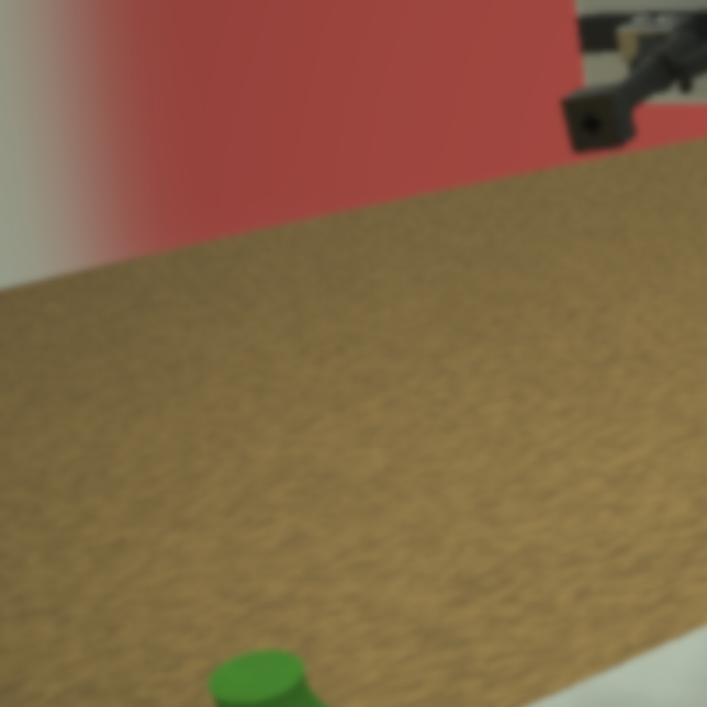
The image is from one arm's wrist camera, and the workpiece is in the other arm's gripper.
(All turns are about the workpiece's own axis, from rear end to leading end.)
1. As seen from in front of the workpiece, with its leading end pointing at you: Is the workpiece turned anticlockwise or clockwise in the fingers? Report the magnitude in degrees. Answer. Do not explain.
Anticlockwise, 6 deg
